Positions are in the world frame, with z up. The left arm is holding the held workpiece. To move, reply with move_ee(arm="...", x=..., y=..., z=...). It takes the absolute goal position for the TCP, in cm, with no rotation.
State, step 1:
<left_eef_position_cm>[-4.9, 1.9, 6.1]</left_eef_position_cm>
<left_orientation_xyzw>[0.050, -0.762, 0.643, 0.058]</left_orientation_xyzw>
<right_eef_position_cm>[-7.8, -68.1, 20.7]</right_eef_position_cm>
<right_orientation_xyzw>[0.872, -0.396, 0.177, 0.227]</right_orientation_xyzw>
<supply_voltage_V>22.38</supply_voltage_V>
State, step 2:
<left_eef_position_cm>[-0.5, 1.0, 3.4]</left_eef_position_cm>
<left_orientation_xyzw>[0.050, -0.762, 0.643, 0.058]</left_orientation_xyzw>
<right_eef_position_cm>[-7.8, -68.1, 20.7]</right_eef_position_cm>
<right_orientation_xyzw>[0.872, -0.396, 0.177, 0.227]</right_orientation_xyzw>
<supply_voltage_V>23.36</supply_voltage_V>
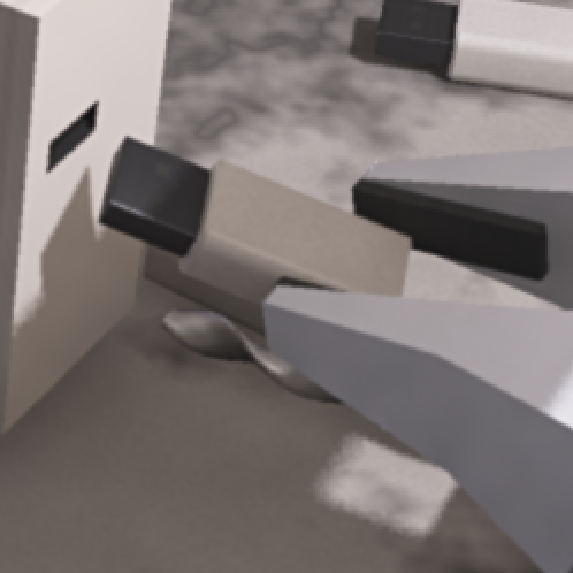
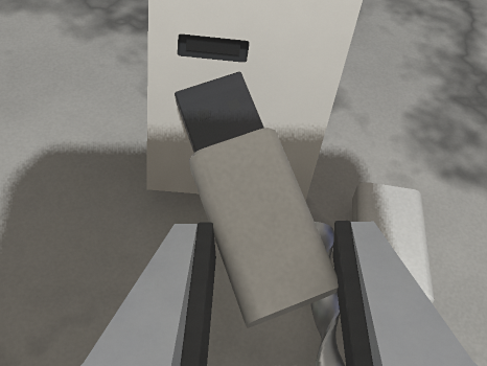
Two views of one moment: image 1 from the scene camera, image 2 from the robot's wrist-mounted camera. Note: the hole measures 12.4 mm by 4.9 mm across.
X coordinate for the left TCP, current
-0.5

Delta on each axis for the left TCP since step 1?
[4.4, -0.9, -2.7]
